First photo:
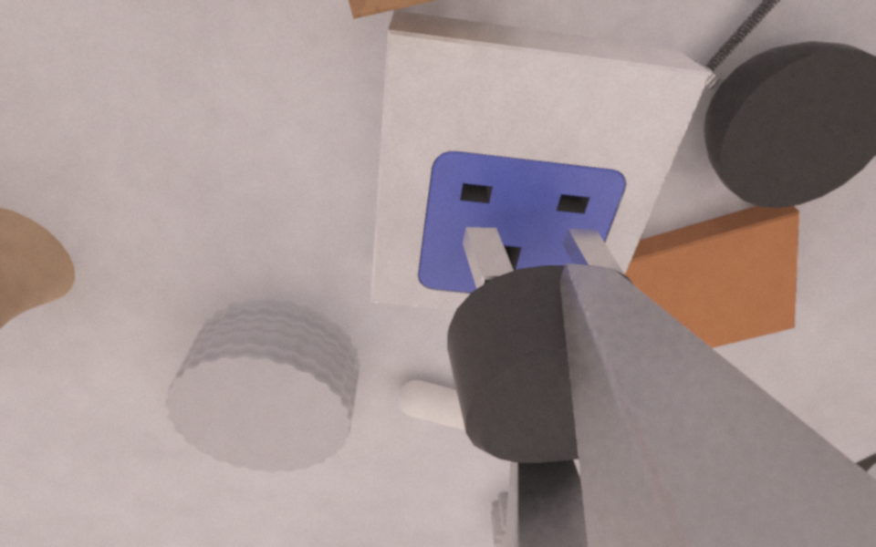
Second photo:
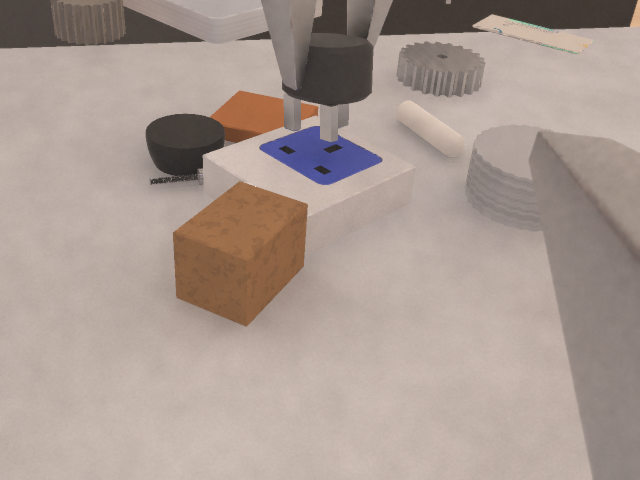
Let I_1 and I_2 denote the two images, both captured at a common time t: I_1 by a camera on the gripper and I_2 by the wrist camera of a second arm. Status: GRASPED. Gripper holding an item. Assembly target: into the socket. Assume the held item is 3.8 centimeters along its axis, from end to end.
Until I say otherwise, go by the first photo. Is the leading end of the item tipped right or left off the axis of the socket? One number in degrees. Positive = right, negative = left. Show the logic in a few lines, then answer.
Leading end at (518, 268)
30 mm back along its center line: (565, 379)
If it were straight, that would be at (541, 371)
The difference has a component of 21.2 px right
At about 5.78 px/mm, that's 21.2 / 5.78 = 3.7 mm
Its rear end leans asin(3.7 / 30) = 7° that way, so its leading end points left
Answer: -7

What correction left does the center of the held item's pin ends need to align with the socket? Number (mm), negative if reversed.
-1.0

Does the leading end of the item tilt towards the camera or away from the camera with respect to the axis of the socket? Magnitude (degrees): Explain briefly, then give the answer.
Leading end at (518, 268)
30 mm back along its center line: (565, 379)
If it were straight, that would be at (541, 371)
The difference has a component of 14.8 px away from the camera
At about 3.82 px/mm, that's 14.8 / 3.82 = 3.9 mm
Its rear end leans asin(3.9 / 30) = 7° that way, so its leading end points towards the camera
Answer: 7° towards

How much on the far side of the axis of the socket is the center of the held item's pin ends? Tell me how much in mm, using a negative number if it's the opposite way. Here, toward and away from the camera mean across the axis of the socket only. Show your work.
The first photo: leading end at (518, 268), socket at (515, 234)
The second photo: leading end at (326, 130), socket at (320, 153)
Let g be the gap along the axis, d the offset away from the first photo's camera, and s the offset to the right in the first photo
s ≈ -1.0 mm
In the first photo it looks 7.5 mm out along the axis: 0.55 g + 0.83 d + 0.01 s = 7.5
In the second photo it looks 9.9 mm out along the axis: 0.88 g + 0.44 d + 0.17 s = 9.9
Solving: g = 10.3 mm, d = 2.2 mm
Answer: 2.2
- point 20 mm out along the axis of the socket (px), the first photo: (528, 287)
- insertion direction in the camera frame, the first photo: [0.00, -0.59, 0.81]
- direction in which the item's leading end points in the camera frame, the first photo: [-0.16, -0.66, 0.74]
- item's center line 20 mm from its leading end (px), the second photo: (326, 83)
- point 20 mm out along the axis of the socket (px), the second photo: (323, 110)
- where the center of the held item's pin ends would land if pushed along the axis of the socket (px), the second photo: (324, 151)
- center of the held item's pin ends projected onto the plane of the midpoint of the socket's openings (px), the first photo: (513, 243)

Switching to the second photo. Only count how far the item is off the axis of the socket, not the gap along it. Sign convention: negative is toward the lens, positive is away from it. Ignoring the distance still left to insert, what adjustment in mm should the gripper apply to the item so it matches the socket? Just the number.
-1.7

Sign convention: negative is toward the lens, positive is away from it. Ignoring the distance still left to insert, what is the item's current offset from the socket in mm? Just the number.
1.7
